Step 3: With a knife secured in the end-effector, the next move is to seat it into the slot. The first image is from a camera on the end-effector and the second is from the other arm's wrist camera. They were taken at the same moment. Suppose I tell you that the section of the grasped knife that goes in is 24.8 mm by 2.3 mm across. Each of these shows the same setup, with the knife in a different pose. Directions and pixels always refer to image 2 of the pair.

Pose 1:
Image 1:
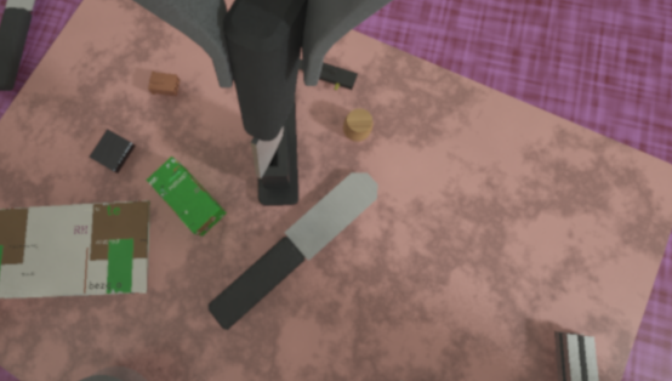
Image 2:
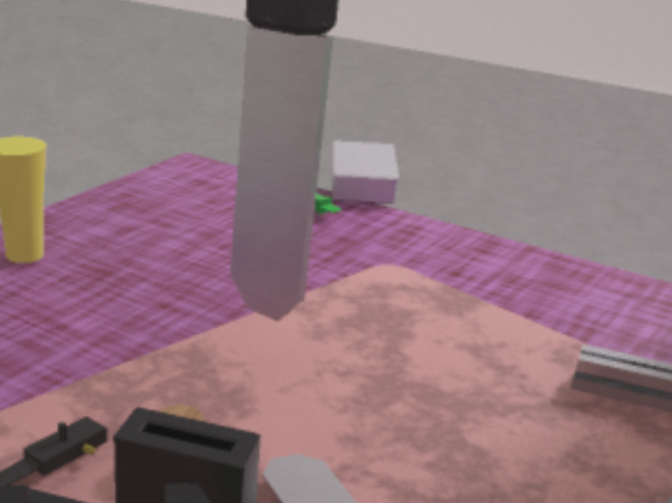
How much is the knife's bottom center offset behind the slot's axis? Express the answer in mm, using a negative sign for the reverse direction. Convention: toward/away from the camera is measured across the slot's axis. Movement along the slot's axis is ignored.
-4.5
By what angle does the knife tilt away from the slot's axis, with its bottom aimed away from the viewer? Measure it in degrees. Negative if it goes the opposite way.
-4.2
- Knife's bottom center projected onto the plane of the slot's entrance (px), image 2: (254, 446)
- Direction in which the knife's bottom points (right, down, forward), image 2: [-0.04, 0.87, 0.49]
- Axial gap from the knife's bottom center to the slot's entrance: 43.4 mm

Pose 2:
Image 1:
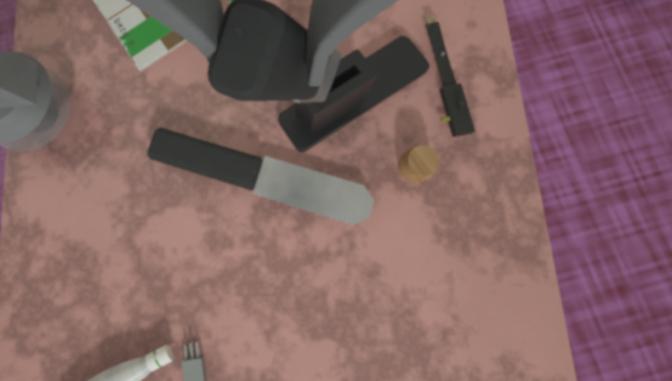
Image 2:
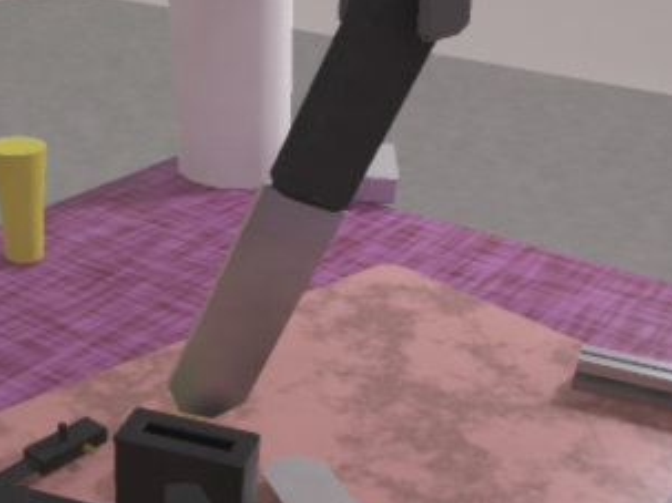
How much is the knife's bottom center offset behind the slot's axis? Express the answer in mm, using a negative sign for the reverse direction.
-1.4
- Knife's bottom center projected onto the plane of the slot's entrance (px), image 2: (194, 437)
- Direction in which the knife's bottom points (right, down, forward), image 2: [-0.38, 0.77, 0.51]
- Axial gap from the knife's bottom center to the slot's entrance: 8.3 mm

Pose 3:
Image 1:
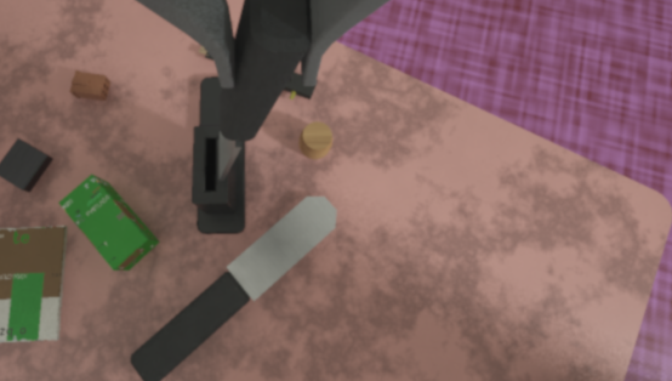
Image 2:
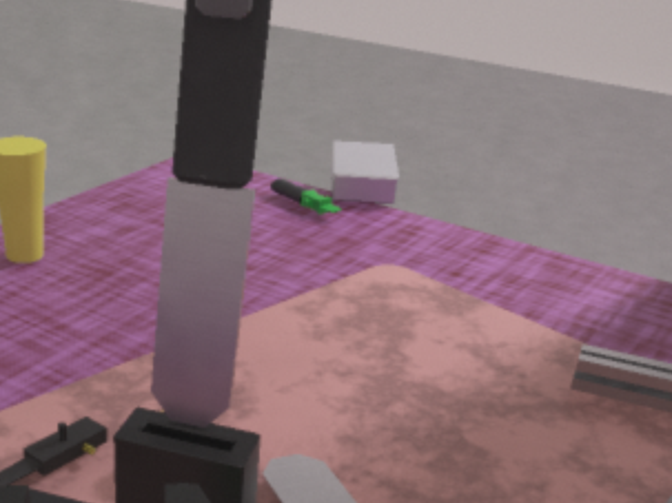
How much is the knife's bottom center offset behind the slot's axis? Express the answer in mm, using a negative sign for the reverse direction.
5.2
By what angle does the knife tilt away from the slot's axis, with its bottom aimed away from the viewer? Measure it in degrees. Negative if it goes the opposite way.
-11.2
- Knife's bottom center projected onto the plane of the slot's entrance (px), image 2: (188, 425)
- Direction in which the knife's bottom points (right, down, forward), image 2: [-0.09, 0.92, 0.38]
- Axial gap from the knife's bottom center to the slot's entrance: 0.6 mm

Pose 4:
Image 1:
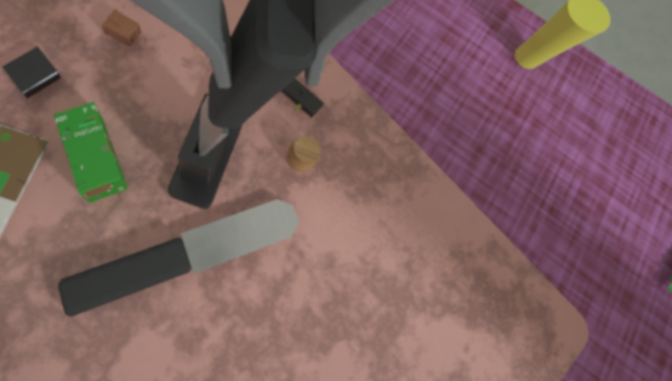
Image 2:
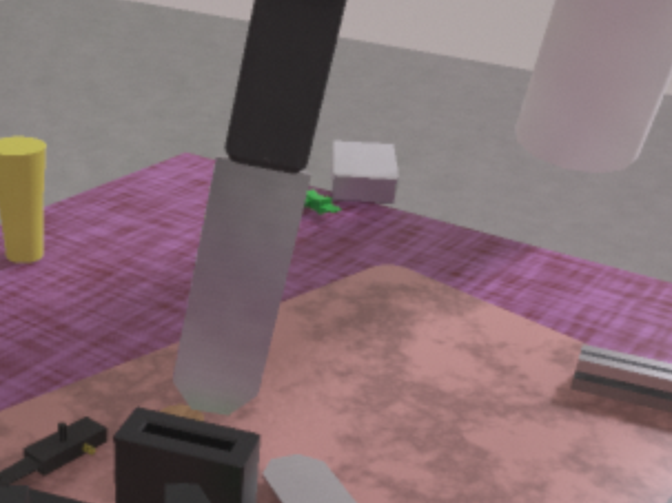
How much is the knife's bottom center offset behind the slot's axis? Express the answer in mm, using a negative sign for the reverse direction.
-3.5
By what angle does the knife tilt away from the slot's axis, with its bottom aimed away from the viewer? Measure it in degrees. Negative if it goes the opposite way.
-7.5
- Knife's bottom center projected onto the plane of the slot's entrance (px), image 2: (208, 442)
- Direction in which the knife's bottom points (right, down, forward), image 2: [-0.18, 0.88, 0.43]
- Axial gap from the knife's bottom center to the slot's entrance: 10.8 mm
